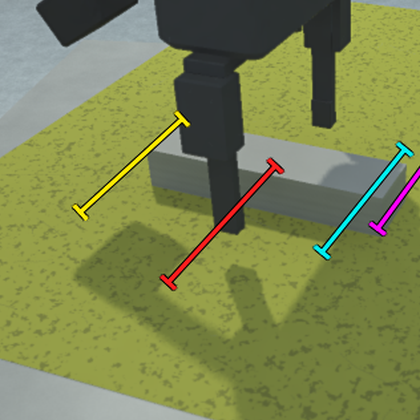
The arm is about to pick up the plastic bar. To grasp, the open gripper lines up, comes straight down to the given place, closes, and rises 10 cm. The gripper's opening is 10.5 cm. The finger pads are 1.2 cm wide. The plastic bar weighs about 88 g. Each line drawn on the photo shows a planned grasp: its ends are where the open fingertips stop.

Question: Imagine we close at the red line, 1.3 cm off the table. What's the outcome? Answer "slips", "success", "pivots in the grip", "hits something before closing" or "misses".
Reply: hits something before closing
